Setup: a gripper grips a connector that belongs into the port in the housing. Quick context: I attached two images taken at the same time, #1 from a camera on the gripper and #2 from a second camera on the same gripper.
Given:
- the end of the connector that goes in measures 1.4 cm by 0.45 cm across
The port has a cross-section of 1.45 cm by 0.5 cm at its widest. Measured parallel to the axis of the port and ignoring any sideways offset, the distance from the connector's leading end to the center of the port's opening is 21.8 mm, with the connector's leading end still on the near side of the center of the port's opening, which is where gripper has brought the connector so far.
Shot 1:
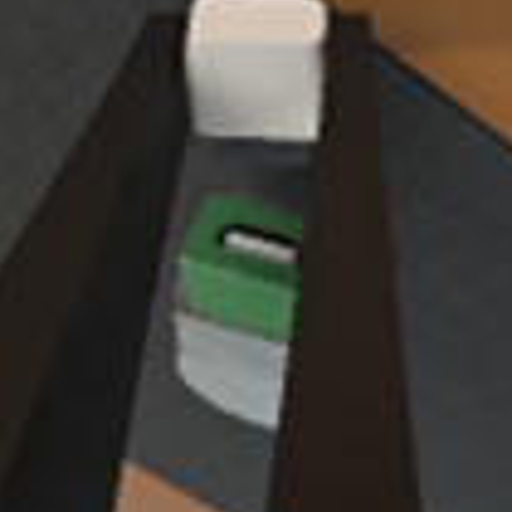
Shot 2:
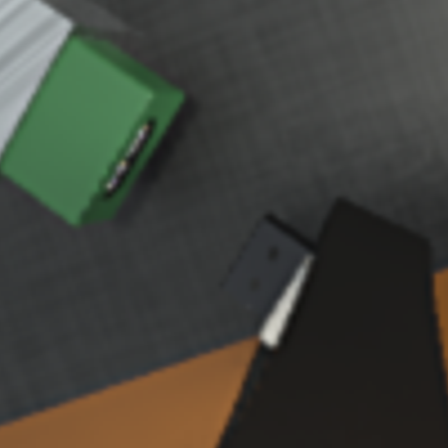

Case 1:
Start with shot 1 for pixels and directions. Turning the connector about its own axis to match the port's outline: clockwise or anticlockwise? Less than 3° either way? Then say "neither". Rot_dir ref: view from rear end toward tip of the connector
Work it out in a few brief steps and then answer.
Across its tip, its midline runs from (215, 151) to (310, 155)
Matched to the port, that would run from (218, 140) to (307, 165)
So it's rolled about 17° anticlockwise
Final answer: clockwise
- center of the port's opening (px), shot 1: (260, 242)
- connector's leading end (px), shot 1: (262, 153)
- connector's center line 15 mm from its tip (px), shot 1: (260, 81)
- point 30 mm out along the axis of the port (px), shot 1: (245, 125)
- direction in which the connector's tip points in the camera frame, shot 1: [-0.05, 0.73, 0.69]
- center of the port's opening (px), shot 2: (131, 159)
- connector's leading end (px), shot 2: (246, 247)
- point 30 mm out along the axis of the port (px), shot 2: (292, 272)
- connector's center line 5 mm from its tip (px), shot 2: (273, 266)
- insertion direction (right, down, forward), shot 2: [-0.83, -0.56, 0.02]
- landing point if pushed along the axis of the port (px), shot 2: (131, 166)
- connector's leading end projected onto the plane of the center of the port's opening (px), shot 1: (272, 235)
